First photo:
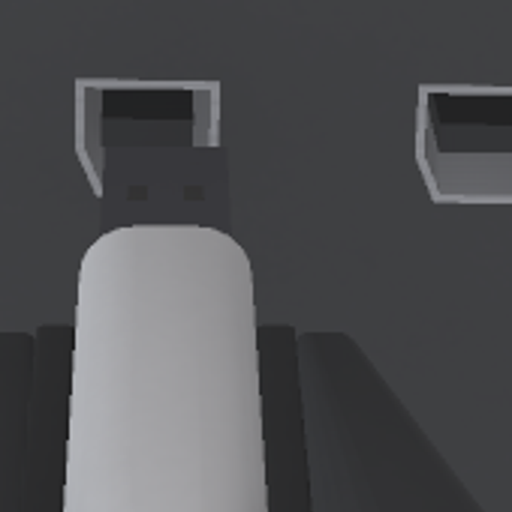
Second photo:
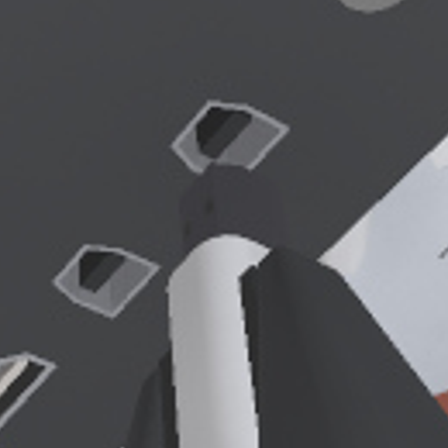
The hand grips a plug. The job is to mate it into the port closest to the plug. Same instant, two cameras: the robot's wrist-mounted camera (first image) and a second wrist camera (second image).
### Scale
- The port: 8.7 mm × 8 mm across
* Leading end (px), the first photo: (165, 193)
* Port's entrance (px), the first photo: (147, 139)
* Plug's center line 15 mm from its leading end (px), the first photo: (165, 335)
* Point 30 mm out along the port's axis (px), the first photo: (140, 425)
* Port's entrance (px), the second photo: (225, 141)
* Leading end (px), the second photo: (224, 193)
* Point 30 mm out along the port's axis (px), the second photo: (258, 363)
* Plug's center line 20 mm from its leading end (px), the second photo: (243, 343)
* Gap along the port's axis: 7 mm
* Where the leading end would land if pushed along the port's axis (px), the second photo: (218, 149)
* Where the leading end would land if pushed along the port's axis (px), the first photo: (165, 139)
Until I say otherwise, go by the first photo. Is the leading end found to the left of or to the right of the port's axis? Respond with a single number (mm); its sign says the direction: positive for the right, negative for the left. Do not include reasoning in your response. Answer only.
1
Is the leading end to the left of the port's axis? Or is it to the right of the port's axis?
Right
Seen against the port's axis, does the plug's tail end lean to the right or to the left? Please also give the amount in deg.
0°
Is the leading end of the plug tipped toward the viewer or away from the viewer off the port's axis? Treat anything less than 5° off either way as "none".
none
